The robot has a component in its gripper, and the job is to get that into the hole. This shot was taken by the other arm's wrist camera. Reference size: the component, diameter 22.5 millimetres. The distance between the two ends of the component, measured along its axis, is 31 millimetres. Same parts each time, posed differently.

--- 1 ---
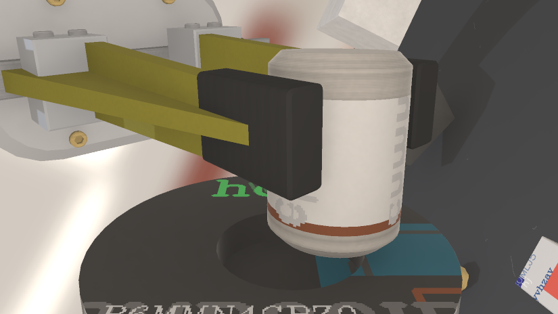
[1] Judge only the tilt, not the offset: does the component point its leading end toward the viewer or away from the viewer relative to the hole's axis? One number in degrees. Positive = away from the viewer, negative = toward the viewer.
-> -2
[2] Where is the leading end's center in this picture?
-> (331, 230)
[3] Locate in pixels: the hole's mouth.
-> (290, 244)
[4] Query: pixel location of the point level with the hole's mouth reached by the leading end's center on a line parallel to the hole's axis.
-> (330, 246)
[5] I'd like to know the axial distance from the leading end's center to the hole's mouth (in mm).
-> 3.1 mm

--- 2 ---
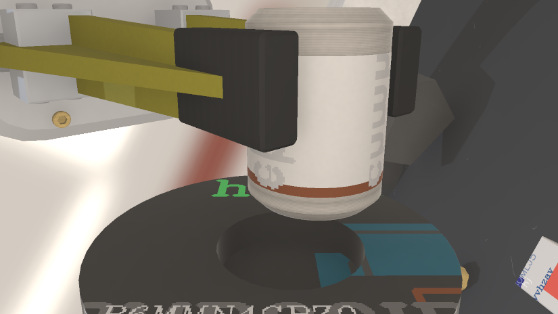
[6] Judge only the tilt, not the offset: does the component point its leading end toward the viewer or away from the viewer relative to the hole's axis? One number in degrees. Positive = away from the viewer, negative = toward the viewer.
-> 0
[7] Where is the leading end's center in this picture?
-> (313, 195)
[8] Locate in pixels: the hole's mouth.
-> (290, 244)
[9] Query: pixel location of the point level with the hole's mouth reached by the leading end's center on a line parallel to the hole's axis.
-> (311, 244)
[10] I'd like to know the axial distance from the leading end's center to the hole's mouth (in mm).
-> 9.4 mm
